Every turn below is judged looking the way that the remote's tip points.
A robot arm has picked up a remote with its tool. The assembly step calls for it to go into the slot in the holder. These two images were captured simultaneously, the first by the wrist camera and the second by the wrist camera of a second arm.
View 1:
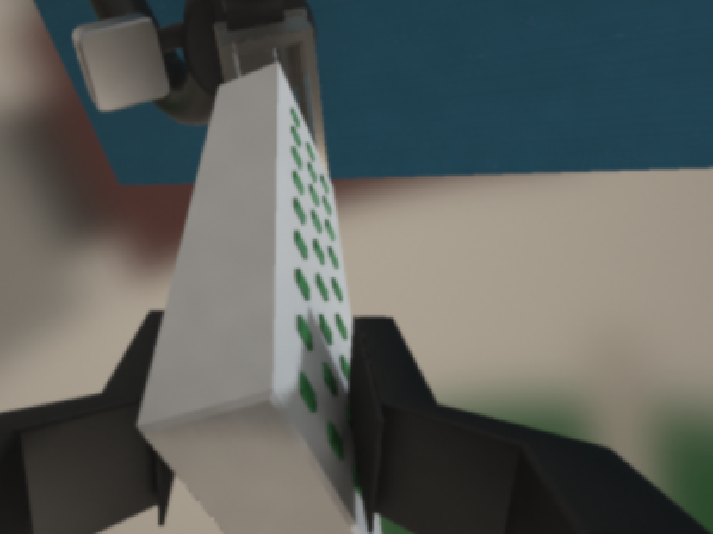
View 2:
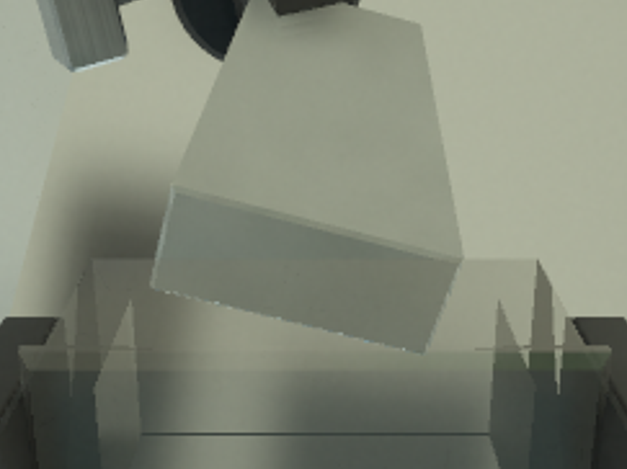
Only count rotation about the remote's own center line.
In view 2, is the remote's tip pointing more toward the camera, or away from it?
Toward
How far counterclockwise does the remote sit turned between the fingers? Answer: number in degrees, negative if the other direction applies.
24
